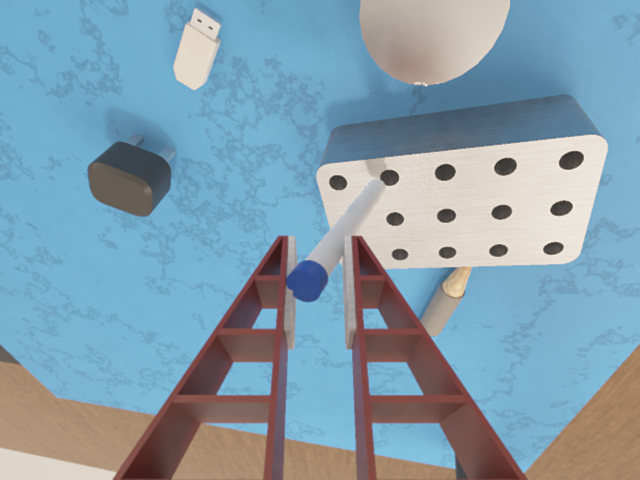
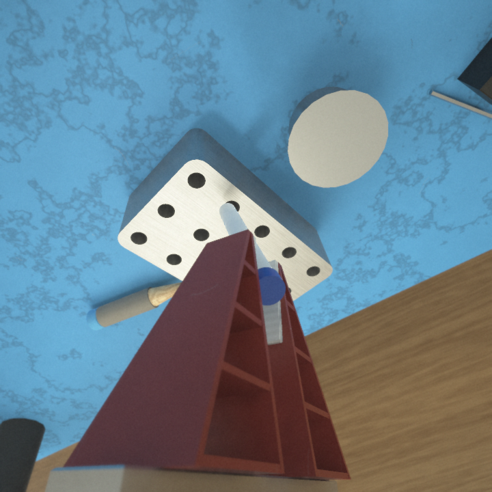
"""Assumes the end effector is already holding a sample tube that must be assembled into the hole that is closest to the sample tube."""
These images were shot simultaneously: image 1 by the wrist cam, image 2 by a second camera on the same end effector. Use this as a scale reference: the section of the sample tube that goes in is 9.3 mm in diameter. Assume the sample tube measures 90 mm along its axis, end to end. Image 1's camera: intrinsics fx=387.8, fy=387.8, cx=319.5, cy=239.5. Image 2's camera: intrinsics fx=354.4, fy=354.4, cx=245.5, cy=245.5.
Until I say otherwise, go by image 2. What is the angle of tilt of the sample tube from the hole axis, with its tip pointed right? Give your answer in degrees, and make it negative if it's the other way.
-7.1
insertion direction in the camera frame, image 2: [-0.10, -0.64, 0.76]
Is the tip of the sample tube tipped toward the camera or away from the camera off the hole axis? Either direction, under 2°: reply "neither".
away
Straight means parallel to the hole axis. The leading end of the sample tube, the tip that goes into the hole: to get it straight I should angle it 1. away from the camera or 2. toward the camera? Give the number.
2
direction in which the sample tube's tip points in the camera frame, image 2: [-0.20, -0.38, 0.90]
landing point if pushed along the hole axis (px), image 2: [226, 201]
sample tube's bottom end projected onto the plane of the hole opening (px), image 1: [378, 177]
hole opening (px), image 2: [231, 207]
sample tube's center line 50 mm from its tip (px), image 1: [345, 230]
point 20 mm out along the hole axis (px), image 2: [234, 228]
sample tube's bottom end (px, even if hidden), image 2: [227, 210]
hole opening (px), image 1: [389, 177]
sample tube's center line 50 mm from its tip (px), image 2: [244, 244]
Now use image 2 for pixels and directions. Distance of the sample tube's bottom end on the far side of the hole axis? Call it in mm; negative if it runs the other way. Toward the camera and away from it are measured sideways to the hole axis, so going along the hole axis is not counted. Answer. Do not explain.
-4.8
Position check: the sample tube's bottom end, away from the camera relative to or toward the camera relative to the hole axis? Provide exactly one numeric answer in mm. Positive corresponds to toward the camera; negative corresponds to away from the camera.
4.8
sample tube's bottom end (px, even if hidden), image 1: [377, 187]
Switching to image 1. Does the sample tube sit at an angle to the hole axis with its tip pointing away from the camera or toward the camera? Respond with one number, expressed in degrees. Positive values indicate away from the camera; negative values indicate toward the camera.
14.1
